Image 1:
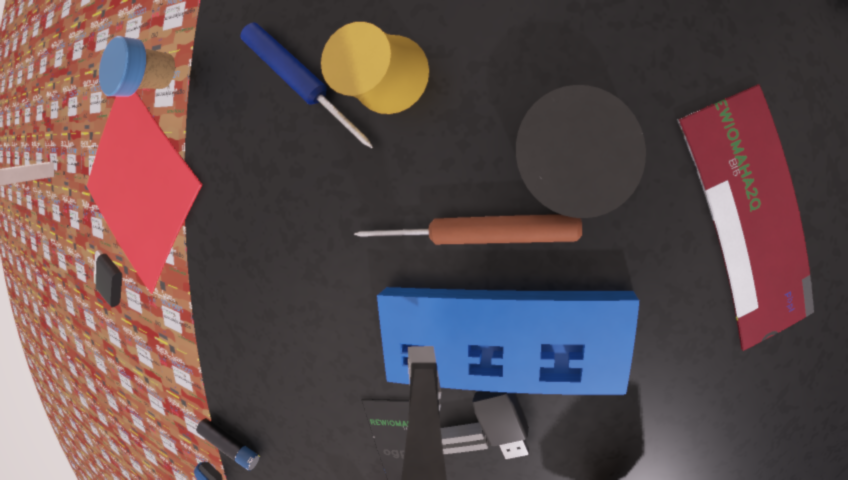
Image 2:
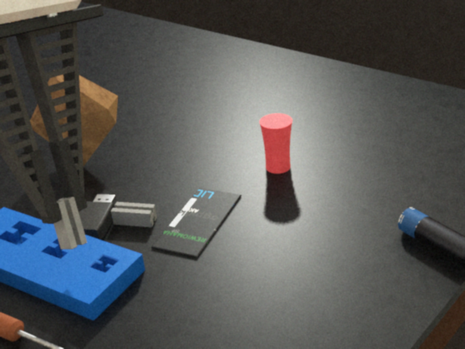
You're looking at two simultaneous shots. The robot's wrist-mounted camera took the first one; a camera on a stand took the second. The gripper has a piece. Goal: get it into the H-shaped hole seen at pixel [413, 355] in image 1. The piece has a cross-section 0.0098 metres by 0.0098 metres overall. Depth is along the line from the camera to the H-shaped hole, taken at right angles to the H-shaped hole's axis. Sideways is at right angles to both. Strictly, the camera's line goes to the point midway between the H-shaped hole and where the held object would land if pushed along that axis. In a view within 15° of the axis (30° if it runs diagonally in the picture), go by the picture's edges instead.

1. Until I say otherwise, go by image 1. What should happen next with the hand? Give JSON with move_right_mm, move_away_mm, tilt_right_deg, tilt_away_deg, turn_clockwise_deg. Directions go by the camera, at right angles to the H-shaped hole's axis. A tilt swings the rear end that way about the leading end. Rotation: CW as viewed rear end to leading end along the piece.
{"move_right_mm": -2.3, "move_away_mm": 12.5, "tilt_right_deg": -25, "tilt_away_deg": -1, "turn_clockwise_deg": -6}
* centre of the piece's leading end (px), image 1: x=420, y=355
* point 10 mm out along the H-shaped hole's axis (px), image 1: x=405, y=367
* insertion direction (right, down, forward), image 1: [0.28, -0.21, 0.93]
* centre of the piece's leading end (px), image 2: x=74, y=246
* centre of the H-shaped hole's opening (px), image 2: x=103, y=263
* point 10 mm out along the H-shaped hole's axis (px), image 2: x=100, y=248
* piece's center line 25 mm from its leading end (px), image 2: x=60, y=200
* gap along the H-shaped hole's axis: 15 mm
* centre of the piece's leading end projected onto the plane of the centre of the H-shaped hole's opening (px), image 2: x=80, y=269
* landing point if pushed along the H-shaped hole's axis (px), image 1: x=431, y=338
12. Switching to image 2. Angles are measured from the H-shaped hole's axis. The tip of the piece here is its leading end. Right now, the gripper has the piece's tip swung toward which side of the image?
Right
